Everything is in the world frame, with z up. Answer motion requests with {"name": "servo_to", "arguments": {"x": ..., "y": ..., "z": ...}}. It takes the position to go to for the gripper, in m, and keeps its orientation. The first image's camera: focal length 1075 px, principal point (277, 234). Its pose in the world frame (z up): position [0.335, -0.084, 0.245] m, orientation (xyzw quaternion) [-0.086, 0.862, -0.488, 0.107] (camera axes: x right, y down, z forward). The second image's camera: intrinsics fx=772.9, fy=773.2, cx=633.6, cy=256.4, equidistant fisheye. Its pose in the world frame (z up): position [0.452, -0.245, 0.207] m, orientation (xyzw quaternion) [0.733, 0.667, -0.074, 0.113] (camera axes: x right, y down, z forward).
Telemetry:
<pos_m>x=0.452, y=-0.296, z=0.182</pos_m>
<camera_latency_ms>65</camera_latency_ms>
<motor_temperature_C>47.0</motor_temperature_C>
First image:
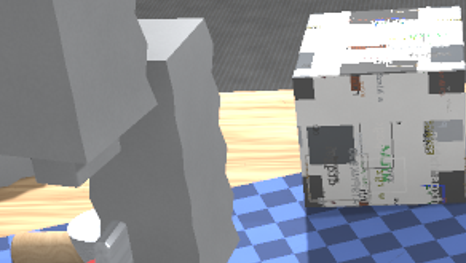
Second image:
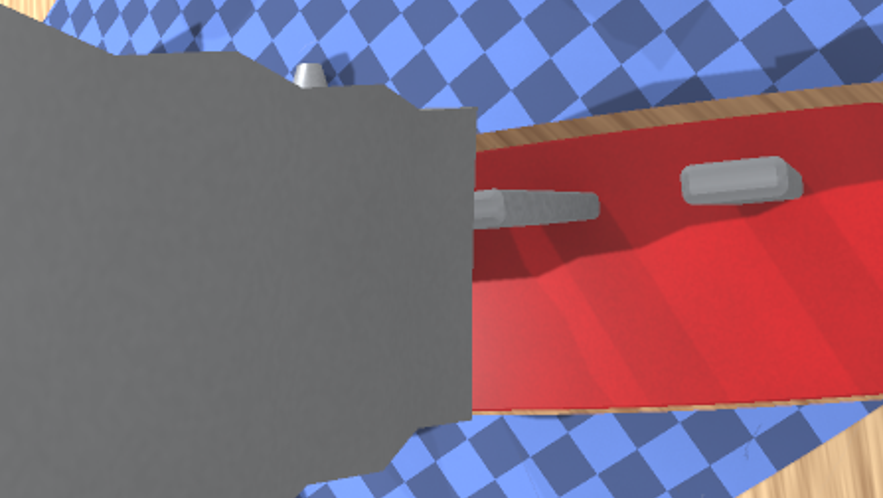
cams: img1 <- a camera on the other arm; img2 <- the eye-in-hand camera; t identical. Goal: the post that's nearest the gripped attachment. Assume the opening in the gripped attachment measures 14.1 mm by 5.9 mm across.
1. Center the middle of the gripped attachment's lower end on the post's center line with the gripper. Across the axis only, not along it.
{"name": "servo_to", "arguments": {"x": 0.448, "y": -0.296, "z": 0.182}}
